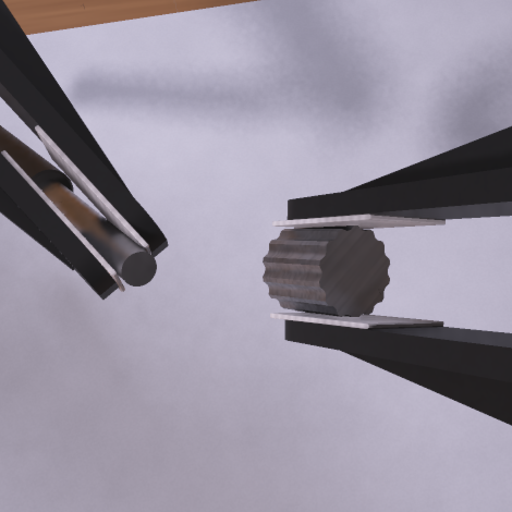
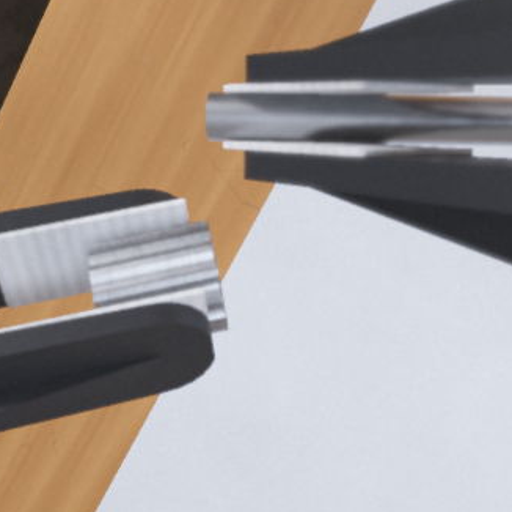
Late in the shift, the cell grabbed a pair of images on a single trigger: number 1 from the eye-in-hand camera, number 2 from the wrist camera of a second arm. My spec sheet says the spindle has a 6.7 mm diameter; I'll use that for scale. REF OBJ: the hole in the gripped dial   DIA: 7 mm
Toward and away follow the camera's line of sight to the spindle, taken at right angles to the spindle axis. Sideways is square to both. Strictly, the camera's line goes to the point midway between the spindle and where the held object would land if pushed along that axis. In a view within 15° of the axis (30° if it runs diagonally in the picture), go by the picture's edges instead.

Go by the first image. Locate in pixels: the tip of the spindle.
[139, 269]
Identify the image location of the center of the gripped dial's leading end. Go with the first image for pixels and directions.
[297, 268]
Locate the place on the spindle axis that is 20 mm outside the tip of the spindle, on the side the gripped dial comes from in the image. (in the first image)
[186, 309]
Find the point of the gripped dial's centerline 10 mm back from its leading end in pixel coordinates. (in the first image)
[328, 270]
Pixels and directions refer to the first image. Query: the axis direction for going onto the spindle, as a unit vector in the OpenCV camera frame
[-0.56, -0.31, 0.77]
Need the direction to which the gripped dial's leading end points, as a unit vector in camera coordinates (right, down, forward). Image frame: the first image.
[-0.62, -0.03, 0.79]
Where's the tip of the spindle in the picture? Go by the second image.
[210, 116]
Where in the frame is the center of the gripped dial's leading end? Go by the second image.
[217, 274]
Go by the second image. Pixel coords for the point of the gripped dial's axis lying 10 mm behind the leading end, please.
[154, 288]
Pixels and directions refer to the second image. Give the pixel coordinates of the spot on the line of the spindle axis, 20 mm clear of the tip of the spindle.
[67, 114]
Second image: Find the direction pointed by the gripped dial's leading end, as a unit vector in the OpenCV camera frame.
[0.98, -0.20, 0.07]
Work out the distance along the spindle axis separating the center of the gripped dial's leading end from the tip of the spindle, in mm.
2.6
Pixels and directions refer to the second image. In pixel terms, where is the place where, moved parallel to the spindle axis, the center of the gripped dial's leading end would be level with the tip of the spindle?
[234, 275]
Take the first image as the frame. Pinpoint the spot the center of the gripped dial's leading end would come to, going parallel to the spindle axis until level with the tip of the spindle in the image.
[291, 264]
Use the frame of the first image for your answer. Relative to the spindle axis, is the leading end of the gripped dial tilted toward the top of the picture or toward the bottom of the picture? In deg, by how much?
15.0 degrees down
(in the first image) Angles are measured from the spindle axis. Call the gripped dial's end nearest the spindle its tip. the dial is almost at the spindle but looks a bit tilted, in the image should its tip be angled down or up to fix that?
its tip should be angled up.
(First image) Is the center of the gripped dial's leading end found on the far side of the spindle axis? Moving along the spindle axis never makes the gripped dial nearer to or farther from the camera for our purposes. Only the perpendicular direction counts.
Yes
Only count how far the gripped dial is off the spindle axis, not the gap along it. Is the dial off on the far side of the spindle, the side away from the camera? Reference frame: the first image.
Yes
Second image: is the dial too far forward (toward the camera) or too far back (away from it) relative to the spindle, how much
too far back, 23.6 mm
